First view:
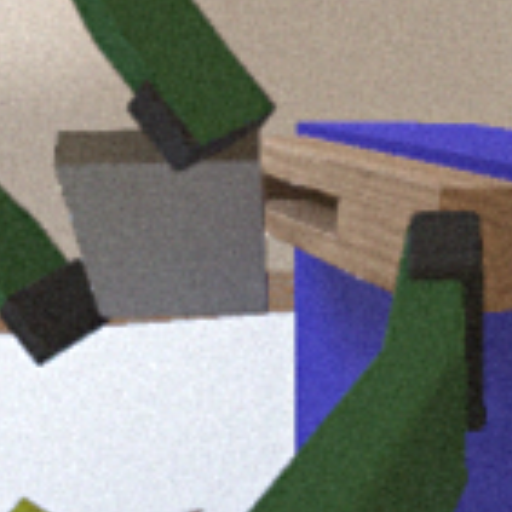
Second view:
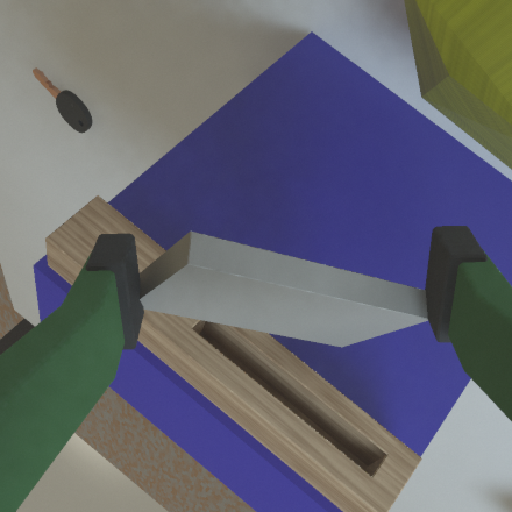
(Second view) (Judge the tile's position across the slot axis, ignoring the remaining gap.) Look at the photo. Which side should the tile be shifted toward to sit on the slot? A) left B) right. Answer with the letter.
B
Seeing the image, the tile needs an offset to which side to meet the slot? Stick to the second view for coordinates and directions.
The right
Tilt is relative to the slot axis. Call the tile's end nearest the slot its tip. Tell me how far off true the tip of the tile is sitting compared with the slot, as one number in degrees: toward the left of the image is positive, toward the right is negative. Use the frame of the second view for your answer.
15°
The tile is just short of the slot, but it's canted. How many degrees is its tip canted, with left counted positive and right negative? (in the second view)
+15°
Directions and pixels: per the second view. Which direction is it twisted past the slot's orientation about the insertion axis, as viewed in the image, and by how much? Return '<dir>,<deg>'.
counterclockwise,38
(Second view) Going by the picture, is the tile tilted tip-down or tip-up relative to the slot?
tip-up
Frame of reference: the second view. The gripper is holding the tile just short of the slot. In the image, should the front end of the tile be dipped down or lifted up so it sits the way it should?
down
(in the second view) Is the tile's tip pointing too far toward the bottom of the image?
No
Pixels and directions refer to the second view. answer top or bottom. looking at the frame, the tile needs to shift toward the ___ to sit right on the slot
bottom
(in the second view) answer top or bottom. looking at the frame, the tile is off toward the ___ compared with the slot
top
